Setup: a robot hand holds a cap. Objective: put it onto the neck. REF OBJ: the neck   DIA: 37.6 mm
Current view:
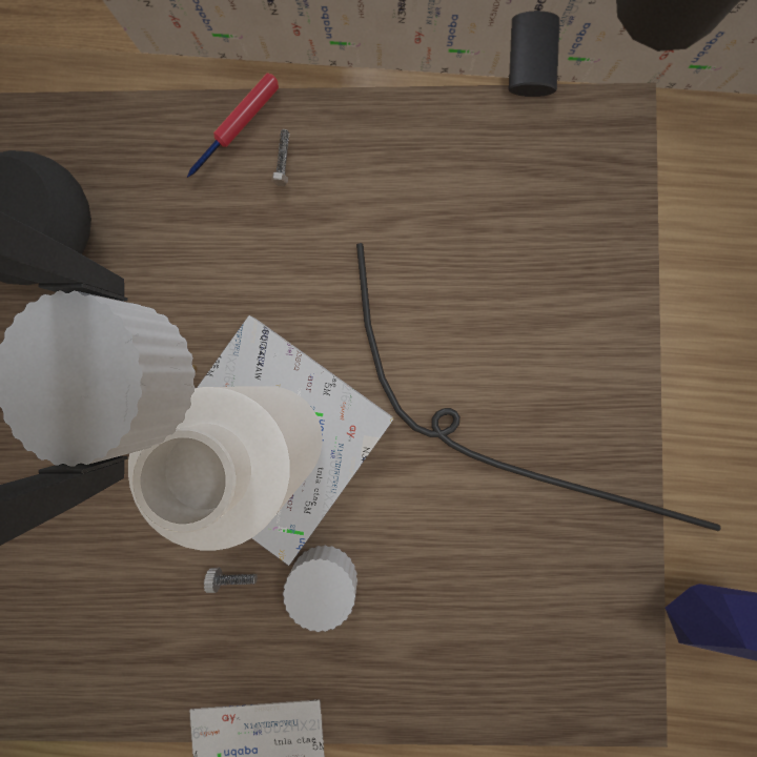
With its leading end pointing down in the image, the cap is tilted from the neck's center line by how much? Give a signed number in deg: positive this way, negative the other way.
0

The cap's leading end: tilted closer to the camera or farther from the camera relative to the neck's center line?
closer

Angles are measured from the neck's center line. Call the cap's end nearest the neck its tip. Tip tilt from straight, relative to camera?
9° toward the camera.

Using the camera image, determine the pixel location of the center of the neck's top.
(183, 480)

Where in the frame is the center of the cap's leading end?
(129, 377)

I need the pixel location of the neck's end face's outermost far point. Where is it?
(134, 491)

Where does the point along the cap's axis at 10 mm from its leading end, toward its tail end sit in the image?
(98, 378)

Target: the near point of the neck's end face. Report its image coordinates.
(231, 470)

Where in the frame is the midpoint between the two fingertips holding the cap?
(109, 378)

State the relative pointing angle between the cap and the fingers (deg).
10

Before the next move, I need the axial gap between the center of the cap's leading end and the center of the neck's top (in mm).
22.1

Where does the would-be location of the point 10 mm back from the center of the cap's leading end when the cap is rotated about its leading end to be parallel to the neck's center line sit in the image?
(104, 377)

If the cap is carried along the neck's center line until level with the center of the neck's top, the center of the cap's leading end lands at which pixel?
(171, 378)
